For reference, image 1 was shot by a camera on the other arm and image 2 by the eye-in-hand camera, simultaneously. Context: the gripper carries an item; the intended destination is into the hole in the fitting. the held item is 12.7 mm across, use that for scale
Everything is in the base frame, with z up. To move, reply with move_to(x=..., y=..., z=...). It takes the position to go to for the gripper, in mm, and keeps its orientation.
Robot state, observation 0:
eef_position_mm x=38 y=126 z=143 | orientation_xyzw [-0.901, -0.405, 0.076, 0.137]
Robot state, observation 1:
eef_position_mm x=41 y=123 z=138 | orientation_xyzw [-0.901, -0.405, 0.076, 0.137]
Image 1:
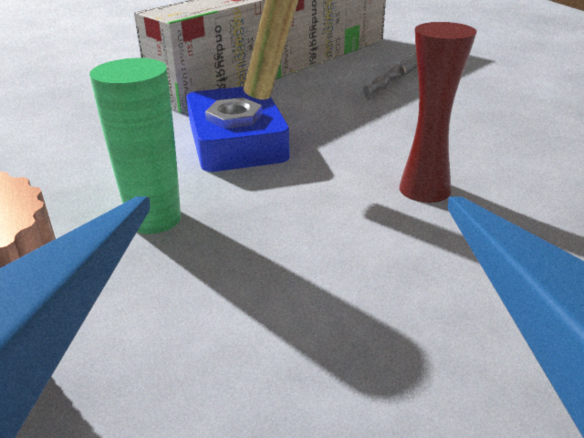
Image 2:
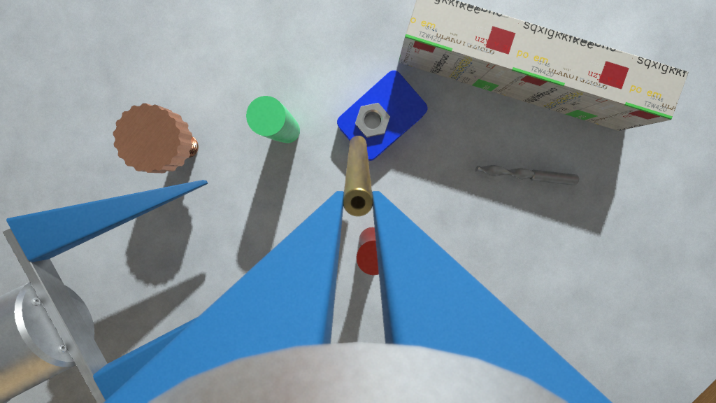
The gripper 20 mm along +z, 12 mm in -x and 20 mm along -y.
move_to(x=29, y=103, z=158)
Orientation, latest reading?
[-0.901, -0.405, 0.076, 0.137]
